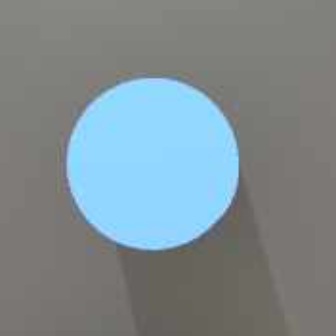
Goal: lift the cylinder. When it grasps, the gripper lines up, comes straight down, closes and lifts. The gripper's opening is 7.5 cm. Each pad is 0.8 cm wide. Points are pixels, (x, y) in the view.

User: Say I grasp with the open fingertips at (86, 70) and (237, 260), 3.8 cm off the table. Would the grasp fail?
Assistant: No
